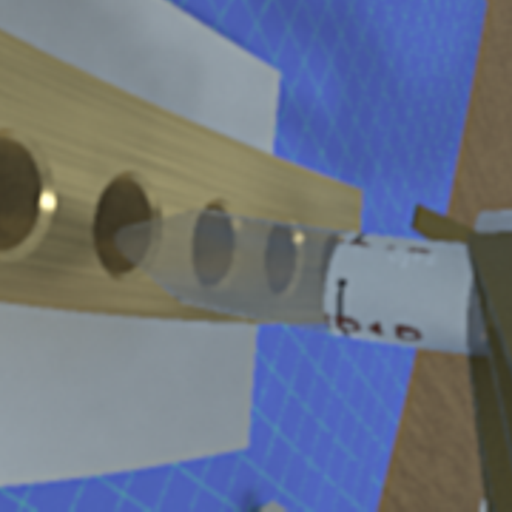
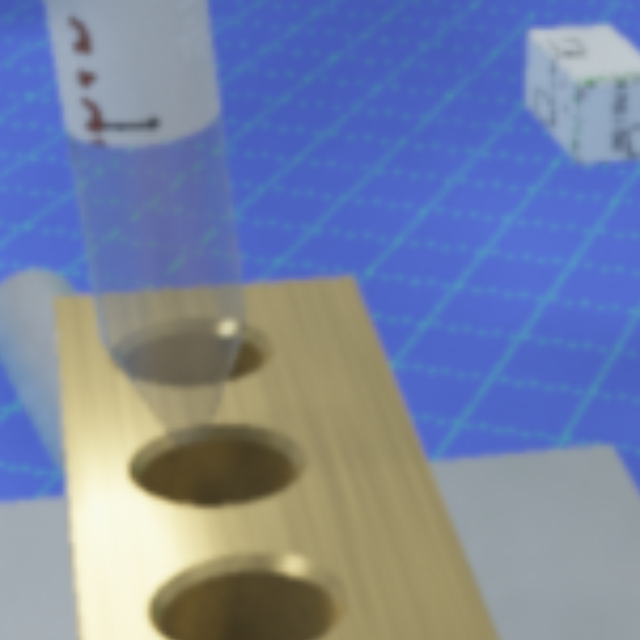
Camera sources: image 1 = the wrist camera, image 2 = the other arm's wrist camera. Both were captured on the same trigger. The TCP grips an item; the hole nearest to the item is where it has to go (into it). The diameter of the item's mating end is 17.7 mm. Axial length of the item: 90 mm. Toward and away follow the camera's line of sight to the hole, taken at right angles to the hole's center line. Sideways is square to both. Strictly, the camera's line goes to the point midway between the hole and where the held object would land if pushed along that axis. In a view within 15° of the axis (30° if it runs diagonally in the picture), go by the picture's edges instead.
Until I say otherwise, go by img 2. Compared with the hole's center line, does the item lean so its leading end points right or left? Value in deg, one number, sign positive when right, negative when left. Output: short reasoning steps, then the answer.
Leading end at (190, 436)
50 mm back along its center line: (136, 69)
If it were straight, that would be at (174, 57)
The difference has a component of 37.7 px left
At about 8.82 px/mm, that's 37.7 / 8.82 = 4.3 mm
Its rear end leans asin(4.3 / 50) = 5° that way, so its leading end points right
Final answer: +5
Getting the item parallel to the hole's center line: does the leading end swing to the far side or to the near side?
near side
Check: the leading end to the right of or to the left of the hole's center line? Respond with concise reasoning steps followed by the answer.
Leading end at (190, 436), hole at (217, 464)
Gap along the axis ≈ 1.9 mm
Pushed straight in, it lands at (190, 449)
Its miss has a component of 26.1 px left
Scale that way ≈ 8.14 px/mm
Offset = 26.1 / 8.14 = 3.2 mm
Final answer: left
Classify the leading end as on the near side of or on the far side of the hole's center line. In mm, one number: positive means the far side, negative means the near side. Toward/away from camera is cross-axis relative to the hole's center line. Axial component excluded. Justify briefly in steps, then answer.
Img 2: leading end at (190, 436), hole at (217, 464)
Img 1: leading end at (121, 239), hole at (129, 226)
Let g be the gap along the axis, d the offset away from img 2's camera, and s the offset to the right in img 2
s ≈ -3.2 mm
In img 2 it looks 3.7 mm out along the axis: 0.88 g + 0.47 d = 3.7
In img 1 it looks -1.3 mm out along the axis: 0.8 g - 0.6 d + 0.09 s = -1.3
Solving: g = 1.9 mm, d = 4.3 mm
Final answer: +4.3
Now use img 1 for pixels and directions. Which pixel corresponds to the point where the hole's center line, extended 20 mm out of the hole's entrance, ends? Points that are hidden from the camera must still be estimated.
(218, 236)
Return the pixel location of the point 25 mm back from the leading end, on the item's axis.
(240, 265)
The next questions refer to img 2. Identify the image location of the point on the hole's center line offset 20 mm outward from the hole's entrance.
(212, 318)
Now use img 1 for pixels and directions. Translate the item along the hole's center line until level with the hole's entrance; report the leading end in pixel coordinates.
(113, 238)
